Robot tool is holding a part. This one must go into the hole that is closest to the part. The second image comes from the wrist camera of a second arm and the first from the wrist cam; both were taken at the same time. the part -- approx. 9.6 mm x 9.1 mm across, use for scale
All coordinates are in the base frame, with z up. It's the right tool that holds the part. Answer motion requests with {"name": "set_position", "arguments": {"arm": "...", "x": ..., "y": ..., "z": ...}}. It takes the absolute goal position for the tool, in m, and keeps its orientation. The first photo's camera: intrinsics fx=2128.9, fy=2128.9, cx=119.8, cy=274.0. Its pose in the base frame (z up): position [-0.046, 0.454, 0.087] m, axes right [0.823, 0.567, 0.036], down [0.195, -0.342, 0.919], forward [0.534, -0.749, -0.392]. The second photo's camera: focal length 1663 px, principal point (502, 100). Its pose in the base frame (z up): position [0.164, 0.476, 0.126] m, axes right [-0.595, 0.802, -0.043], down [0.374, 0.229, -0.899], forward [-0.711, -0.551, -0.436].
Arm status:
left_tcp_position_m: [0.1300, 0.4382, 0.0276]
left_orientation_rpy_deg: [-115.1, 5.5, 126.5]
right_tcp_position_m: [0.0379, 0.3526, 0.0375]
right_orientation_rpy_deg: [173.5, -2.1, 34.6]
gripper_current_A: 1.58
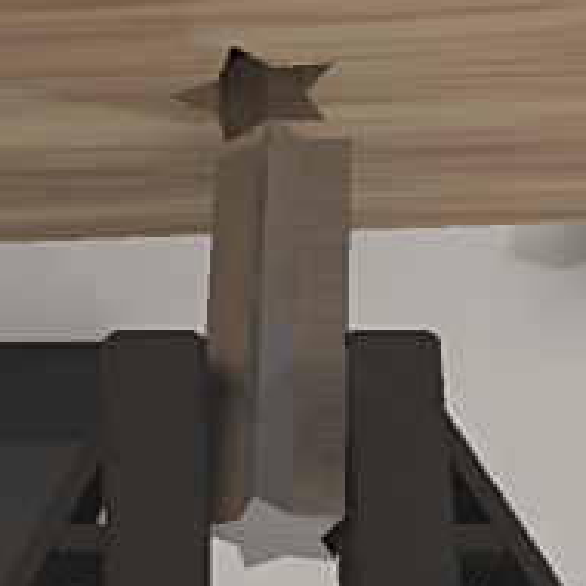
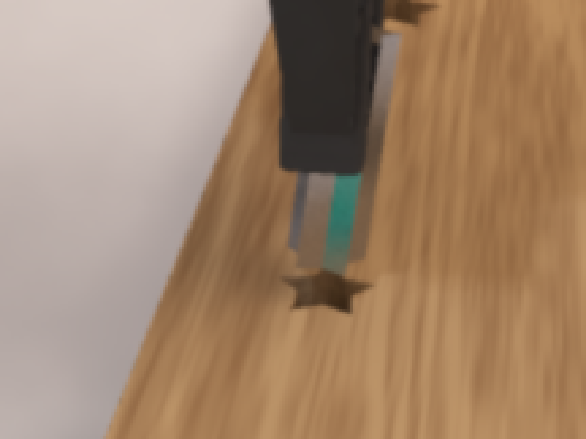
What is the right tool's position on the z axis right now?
0.0375
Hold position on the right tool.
{"name": "set_position", "arguments": {"arm": "right", "x": 0.0379, "y": 0.3526, "z": 0.0375}}
